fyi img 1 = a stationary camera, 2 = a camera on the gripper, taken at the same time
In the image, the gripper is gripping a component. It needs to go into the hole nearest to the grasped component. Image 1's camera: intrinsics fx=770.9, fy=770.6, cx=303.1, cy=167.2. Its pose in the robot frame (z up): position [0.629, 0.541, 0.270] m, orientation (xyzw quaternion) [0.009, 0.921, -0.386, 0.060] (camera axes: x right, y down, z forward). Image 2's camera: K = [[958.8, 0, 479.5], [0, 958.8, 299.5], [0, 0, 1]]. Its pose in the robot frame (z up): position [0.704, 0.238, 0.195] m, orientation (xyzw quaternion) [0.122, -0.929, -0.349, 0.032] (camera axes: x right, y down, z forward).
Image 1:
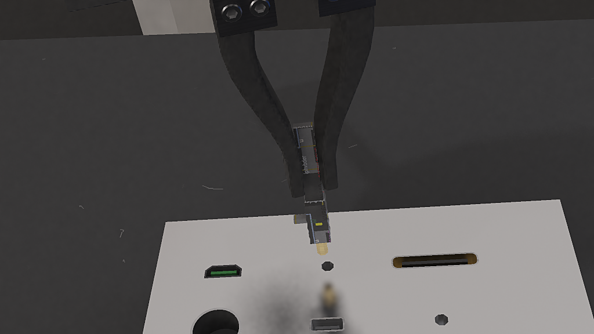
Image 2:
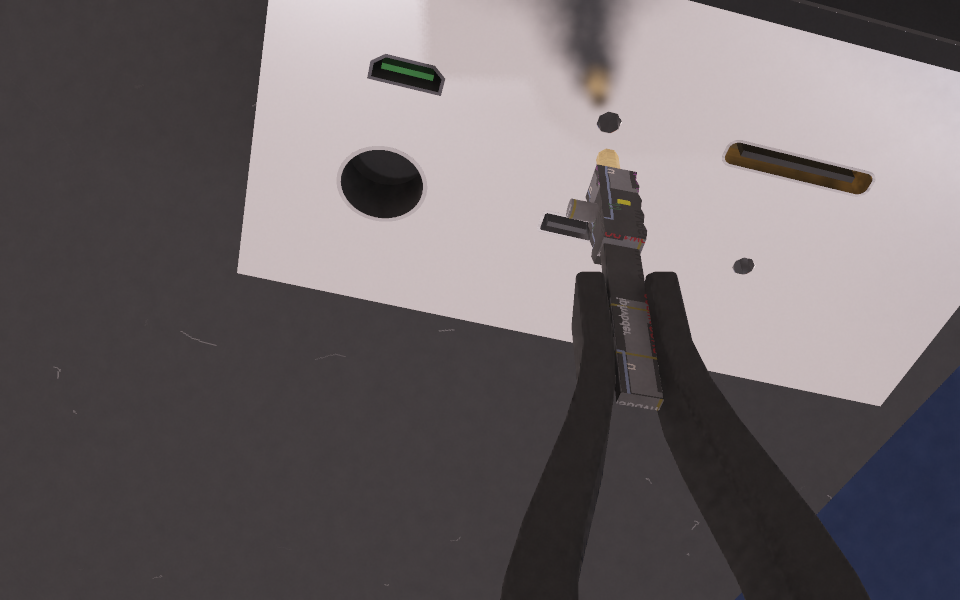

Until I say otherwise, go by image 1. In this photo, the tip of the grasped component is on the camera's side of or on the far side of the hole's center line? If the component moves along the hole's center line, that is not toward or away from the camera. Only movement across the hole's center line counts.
Camera's side

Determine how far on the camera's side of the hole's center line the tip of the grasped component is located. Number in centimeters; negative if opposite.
0.1

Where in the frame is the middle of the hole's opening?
(327, 266)

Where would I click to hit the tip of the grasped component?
(322, 251)

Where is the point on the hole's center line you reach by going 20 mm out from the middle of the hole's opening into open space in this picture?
(322, 235)

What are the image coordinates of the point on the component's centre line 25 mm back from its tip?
(316, 210)

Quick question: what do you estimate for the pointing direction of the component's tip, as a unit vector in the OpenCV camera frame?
[0.12, 0.71, 0.70]

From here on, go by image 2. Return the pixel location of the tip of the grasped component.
(607, 157)

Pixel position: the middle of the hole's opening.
(609, 122)

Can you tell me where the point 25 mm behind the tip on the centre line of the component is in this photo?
(616, 229)

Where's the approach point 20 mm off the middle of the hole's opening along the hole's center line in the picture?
(616, 173)

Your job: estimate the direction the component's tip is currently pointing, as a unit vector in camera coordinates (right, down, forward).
[0.03, -0.66, 0.75]

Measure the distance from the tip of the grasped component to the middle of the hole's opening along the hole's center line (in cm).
1.2

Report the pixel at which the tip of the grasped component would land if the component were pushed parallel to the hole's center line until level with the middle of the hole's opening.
(603, 128)

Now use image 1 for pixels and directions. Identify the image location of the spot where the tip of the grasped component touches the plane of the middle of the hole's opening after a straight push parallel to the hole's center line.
(325, 269)

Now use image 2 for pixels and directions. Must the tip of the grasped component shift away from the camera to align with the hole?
No

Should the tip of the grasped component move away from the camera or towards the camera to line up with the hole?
Towards
